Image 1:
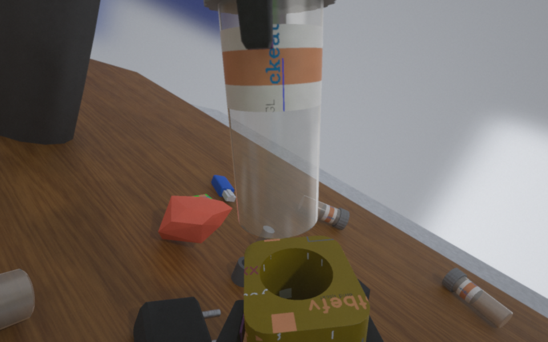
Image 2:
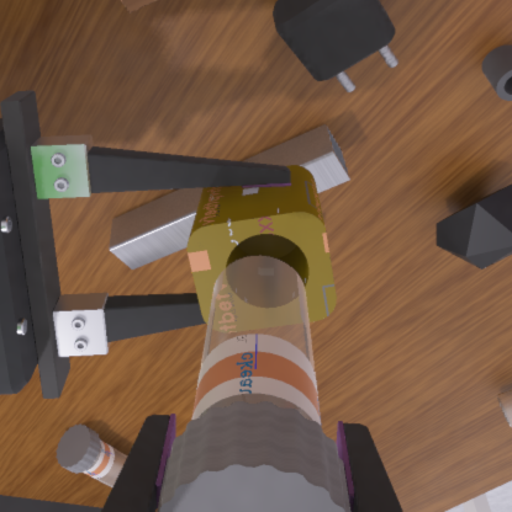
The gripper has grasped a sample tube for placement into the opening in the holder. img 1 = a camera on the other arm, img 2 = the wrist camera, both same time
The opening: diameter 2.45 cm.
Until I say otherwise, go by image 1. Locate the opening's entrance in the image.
(295, 270)

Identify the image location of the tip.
(277, 217)

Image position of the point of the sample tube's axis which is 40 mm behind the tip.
(273, 78)

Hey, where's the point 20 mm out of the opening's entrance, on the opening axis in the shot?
(295, 219)

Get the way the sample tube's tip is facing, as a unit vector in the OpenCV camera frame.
[0.04, 0.93, 0.37]

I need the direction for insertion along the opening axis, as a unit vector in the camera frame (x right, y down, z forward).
[0.04, 0.93, 0.37]

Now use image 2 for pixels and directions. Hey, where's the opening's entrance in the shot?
(267, 271)

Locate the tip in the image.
(259, 295)

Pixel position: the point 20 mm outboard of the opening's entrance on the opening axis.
(267, 309)

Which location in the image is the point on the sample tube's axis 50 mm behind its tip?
(255, 446)

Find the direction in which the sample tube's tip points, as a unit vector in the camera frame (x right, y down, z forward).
[0.05, -0.29, 0.96]

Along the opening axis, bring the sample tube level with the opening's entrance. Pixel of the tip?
(260, 255)

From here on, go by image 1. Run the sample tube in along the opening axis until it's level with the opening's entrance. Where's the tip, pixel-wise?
(279, 274)

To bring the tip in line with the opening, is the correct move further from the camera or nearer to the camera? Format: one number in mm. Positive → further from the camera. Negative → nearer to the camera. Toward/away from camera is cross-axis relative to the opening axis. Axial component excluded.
2

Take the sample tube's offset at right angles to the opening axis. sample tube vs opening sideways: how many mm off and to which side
5 mm, left

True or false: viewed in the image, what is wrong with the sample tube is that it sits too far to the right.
False

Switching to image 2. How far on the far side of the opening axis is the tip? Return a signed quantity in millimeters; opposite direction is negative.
-5
